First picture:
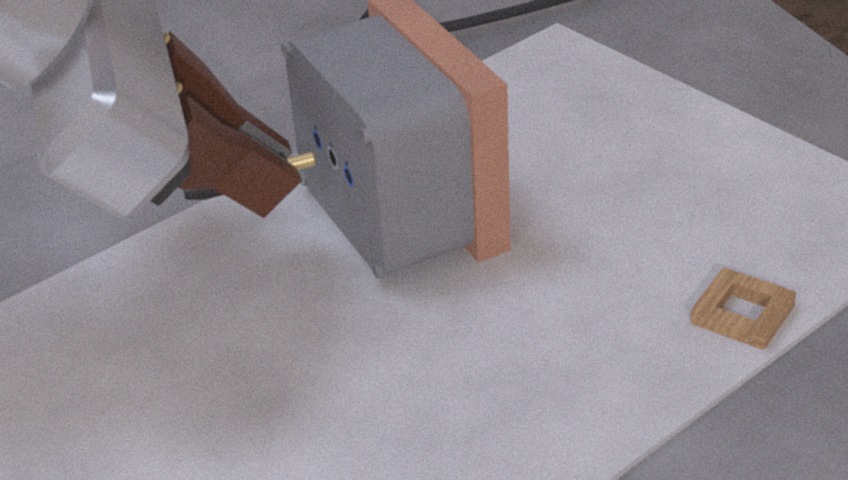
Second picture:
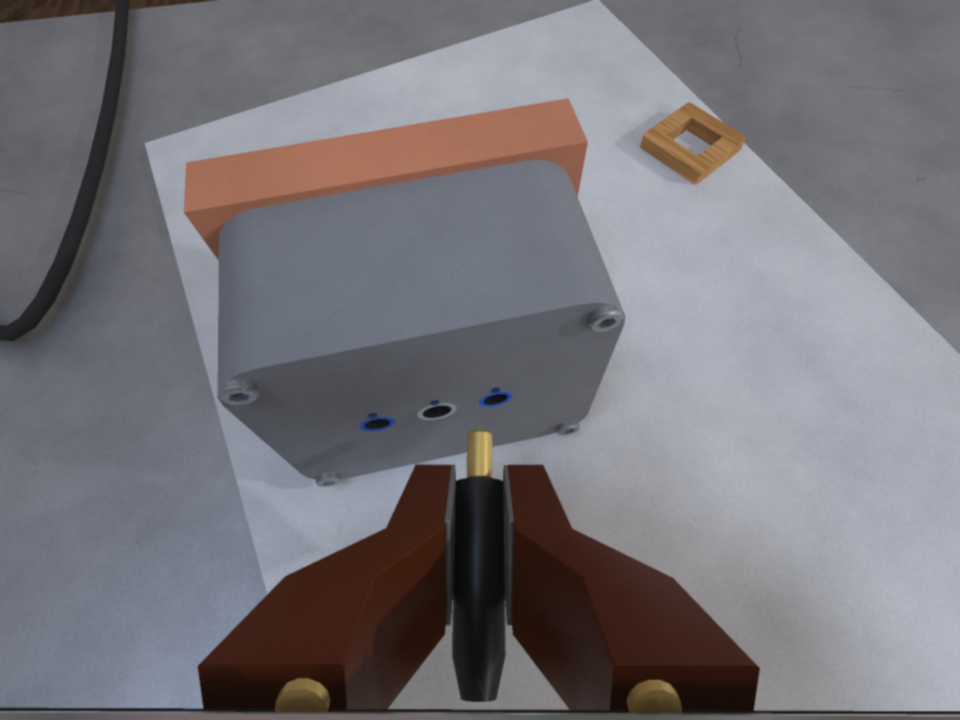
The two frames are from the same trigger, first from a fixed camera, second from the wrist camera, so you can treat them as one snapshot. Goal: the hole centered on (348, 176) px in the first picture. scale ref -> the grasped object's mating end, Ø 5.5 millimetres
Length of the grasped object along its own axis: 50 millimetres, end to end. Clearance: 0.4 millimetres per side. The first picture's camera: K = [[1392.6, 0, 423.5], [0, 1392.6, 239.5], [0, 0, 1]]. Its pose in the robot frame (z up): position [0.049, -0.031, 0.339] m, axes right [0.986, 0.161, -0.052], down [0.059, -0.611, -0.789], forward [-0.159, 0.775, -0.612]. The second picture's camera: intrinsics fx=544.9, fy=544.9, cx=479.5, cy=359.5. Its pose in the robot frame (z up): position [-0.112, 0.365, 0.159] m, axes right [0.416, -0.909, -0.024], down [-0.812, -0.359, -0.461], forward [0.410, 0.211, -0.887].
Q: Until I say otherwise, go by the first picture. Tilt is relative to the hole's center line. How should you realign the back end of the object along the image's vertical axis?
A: Tilt it down

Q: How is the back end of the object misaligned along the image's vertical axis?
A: Tilted up

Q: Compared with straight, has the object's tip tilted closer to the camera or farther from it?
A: Closer to the camera.

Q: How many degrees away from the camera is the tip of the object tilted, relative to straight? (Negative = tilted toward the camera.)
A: -12°

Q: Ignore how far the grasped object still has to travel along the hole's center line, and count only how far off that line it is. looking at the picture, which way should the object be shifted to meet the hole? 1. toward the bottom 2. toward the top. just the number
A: 1

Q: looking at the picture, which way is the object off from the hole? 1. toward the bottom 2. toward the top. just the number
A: 2
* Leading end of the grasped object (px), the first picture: (315, 158)
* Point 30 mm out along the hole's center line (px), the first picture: (275, 200)
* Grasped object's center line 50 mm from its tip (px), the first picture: (184, 191)
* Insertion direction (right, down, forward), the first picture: [0.89, -0.32, 0.34]
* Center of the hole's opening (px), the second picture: (495, 399)
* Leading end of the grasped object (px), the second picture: (479, 431)
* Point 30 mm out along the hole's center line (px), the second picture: (526, 523)
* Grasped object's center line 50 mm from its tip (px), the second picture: (478, 697)
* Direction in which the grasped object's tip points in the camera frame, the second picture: [0.00, -0.92, 0.40]
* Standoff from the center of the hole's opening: 10 mm
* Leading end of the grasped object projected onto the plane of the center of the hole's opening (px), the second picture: (470, 389)
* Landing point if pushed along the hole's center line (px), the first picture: (339, 150)

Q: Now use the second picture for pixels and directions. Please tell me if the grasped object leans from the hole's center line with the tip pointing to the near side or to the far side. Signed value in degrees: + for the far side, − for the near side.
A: -3

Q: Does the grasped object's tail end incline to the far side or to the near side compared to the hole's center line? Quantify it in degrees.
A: Far side, 3 degrees
